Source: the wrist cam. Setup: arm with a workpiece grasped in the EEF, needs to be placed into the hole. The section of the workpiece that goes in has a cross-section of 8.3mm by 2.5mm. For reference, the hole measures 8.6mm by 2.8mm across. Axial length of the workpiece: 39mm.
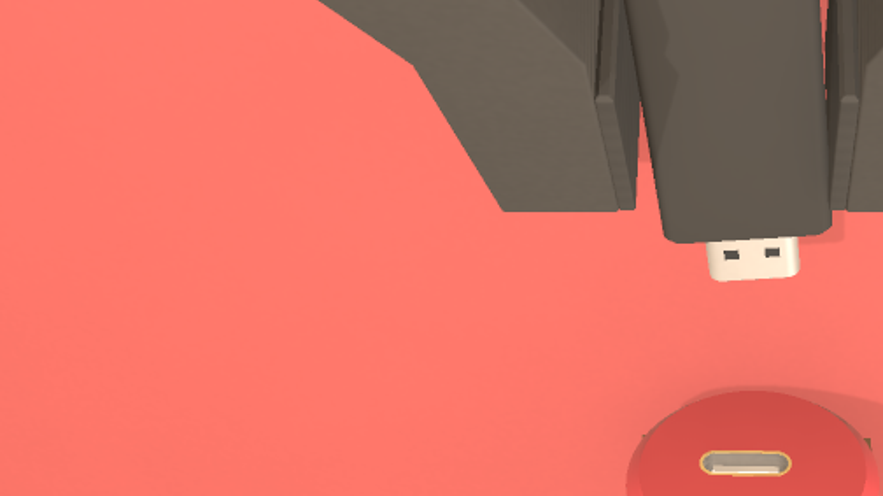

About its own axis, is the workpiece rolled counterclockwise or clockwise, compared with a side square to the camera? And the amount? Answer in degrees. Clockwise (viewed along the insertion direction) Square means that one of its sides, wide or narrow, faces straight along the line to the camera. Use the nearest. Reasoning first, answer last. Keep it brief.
Across its leading end, its midline runs from [710, 274] to [799, 269]
Square to the camera, that would run from [710, 276] to [799, 267]
So it's rolled about 4° clockwise
Answer: Clockwise, 4 degrees
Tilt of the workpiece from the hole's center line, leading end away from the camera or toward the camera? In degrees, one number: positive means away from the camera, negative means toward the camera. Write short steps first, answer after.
If it were straight, the workpiece would be seen about 53° from end-on
It's seen about 48° from end-on
Its back end leans 53 - 48 = 5° toward the camera, so its leading end points away from the camera
Answer: 5
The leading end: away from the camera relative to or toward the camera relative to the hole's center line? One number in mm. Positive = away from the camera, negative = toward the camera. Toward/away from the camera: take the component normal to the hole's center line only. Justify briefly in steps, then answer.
Leading end at [755, 271], hole at [745, 463]
Gap along the axis ≈ 22.0 mm
Pushed straight in, it lands at [755, 445]
Its miss has a component of 17.9 px away from the camera
Scale that way ≈ 7.05 px/mm
Offset = 17.9 / 7.05 = 2.5 mm
Answer: 2.5
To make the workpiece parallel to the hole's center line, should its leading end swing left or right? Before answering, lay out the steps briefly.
Leading end at [755, 271]
20 mm back along its center line: [734, 89]
If it were straight, that would be at [754, 77]
The difference has a component of 19.7 px left
At about 12.19 px/mm, that's 19.7 / 12.19 = 1.6 mm
Its back end leans asin(1.6 / 20) = 5° that way, so its leading end points right
Answer: Left
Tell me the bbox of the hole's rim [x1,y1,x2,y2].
[703, 452, 787, 473]
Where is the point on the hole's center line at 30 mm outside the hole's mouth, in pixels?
[743, 215]
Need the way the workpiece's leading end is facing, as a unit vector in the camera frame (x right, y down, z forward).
[0.08, 0.75, 0.66]
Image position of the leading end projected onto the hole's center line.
[743, 288]
